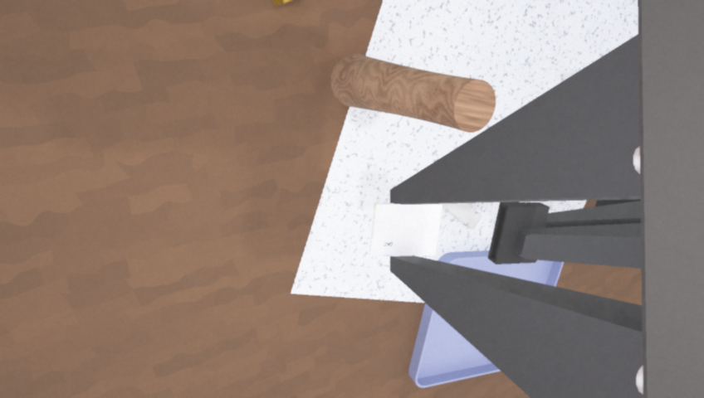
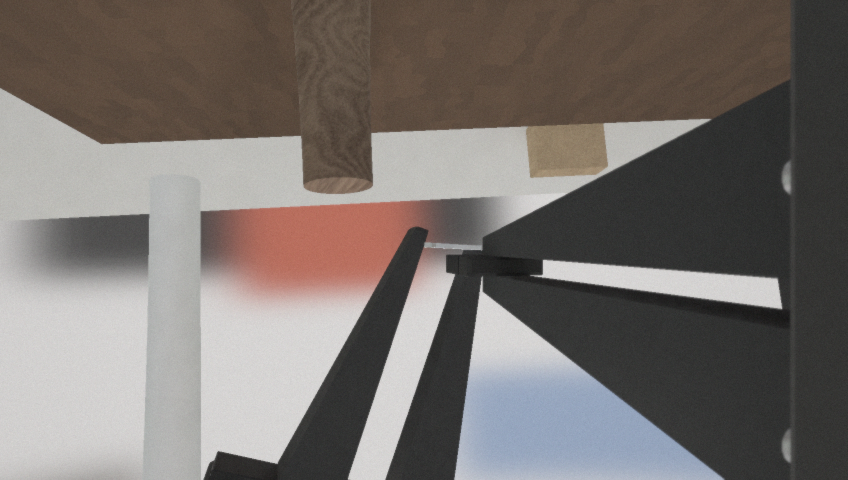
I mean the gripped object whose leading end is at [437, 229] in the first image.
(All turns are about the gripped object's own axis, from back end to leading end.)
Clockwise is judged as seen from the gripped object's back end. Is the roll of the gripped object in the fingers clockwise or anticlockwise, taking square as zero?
clockwise

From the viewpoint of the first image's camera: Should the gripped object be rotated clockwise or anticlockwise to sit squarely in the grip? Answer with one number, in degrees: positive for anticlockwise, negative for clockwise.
16

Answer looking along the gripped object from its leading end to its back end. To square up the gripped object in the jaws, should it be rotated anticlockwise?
no

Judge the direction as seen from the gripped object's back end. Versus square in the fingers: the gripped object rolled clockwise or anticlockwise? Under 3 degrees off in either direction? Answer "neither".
clockwise
